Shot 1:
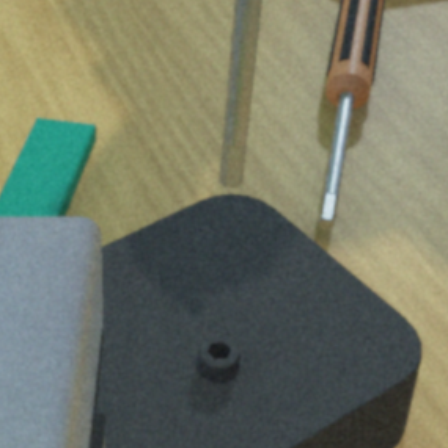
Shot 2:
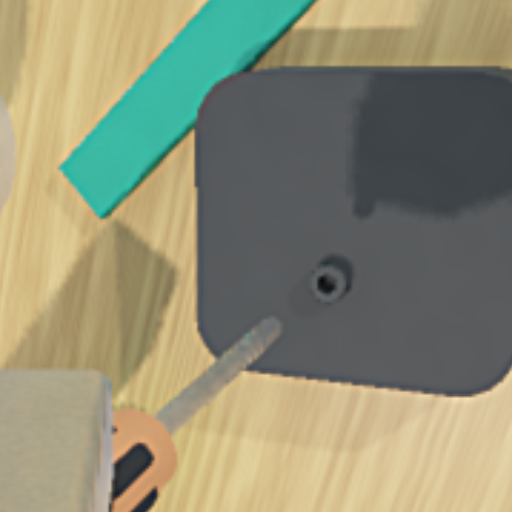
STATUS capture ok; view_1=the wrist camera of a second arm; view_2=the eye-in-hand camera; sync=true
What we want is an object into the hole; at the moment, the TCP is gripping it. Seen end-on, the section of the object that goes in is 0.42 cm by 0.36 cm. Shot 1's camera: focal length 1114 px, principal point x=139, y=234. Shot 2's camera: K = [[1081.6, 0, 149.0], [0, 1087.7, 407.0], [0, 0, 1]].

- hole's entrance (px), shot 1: x=219, y=350
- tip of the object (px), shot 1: x=230, y=182
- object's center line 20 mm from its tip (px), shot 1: x=239, y=90
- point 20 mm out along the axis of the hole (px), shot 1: x=222, y=279
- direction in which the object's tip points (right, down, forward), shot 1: [-0.01, 0.71, 0.70]
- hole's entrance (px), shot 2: x=327, y=284
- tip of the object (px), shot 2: x=272, y=326
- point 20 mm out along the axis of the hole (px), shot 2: x=298, y=305
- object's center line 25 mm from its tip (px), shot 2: x=223, y=371
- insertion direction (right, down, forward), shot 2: [0.43, -0.31, 0.85]
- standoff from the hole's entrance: 0.042 m
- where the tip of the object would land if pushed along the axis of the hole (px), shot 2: x=336, y=279
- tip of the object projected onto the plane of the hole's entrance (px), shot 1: x=223, y=342

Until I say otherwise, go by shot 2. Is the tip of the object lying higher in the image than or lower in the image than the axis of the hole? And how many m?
higher, 0.001 m

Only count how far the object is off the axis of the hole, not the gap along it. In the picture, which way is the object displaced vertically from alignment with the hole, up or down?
Up

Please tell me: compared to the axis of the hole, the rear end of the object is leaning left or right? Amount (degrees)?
right, 1°

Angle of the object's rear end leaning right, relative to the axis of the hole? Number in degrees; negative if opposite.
1

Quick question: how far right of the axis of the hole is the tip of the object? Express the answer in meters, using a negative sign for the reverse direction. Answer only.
0.002

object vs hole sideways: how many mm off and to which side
2 mm, right

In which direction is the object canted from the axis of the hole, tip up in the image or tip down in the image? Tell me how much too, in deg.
up, 3°

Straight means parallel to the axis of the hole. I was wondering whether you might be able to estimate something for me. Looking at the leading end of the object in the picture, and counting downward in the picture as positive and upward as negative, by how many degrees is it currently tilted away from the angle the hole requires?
-3°

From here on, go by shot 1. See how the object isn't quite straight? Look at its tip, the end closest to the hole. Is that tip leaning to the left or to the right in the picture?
Left

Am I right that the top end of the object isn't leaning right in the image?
No
